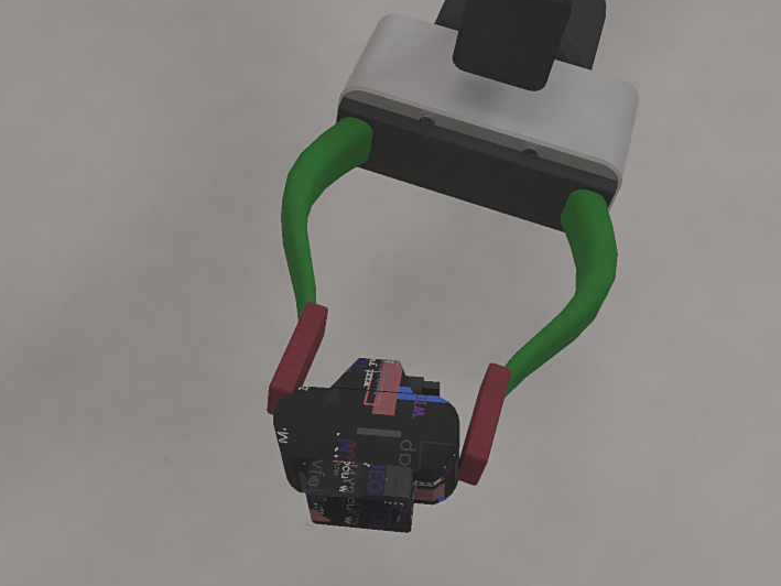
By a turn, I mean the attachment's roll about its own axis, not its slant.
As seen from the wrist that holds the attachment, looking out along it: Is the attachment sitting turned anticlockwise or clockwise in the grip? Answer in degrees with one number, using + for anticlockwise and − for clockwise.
-11
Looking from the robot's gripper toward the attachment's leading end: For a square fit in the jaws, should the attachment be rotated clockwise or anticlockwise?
Anticlockwise
